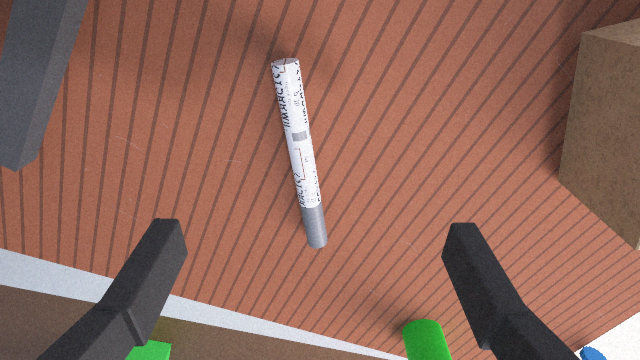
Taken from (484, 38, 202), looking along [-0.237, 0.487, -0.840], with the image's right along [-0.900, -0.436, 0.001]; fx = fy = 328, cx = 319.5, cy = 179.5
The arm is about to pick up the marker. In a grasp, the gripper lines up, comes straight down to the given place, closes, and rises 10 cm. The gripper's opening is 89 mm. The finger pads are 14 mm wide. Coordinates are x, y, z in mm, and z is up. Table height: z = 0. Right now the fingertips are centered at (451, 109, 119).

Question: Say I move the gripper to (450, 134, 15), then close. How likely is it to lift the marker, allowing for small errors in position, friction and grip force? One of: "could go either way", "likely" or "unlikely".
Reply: unlikely

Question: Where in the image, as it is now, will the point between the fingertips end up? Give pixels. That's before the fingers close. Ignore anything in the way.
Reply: (301, 153)

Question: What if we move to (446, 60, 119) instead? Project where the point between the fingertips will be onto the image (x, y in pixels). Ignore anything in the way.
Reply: (410, 125)

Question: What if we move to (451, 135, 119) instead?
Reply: (285, 285)

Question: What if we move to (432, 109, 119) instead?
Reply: (364, 256)

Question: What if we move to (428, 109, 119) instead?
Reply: (374, 259)
